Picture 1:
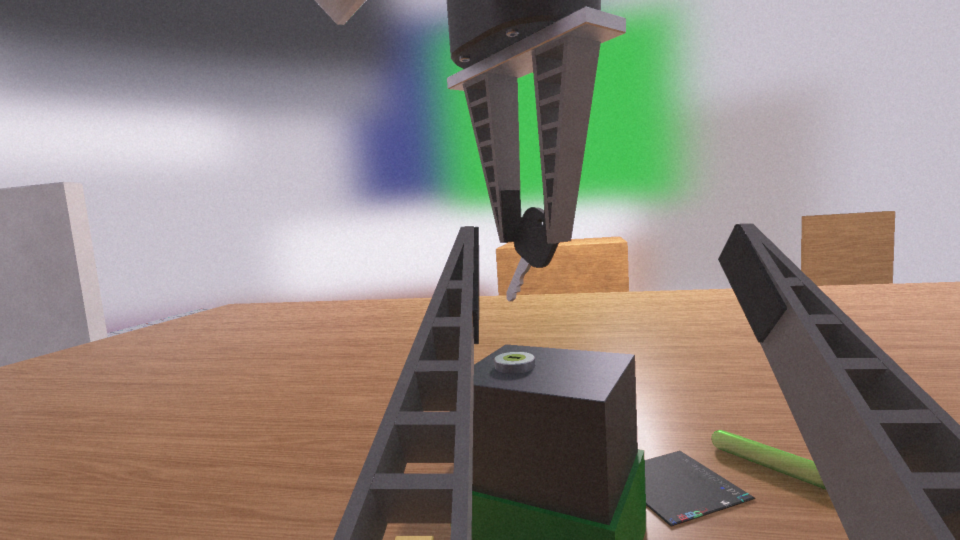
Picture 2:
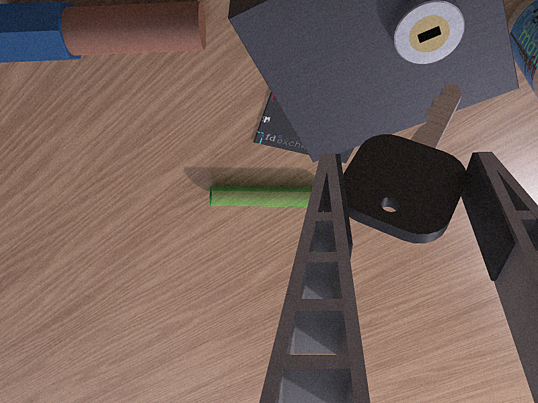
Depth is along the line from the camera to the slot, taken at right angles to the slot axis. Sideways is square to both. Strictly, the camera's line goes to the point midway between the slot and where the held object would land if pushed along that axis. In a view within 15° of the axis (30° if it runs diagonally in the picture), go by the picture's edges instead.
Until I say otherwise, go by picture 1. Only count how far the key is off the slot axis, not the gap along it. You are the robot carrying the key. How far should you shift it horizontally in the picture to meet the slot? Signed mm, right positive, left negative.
+0.6 mm
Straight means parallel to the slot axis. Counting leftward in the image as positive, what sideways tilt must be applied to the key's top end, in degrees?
23°
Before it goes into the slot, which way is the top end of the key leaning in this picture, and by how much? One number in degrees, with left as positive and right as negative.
-23°
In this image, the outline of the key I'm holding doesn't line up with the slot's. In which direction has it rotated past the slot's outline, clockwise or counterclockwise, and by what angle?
Clockwise, 26°.
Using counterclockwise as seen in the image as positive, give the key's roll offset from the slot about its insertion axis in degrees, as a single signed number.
-26
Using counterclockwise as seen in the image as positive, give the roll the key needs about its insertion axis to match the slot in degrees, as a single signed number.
26
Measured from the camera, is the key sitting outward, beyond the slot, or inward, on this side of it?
Inward
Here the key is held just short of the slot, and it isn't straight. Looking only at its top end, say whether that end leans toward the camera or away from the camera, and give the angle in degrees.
Toward the camera, 20°
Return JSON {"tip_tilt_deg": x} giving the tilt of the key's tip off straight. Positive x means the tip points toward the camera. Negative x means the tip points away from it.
{"tip_tilt_deg": -20}
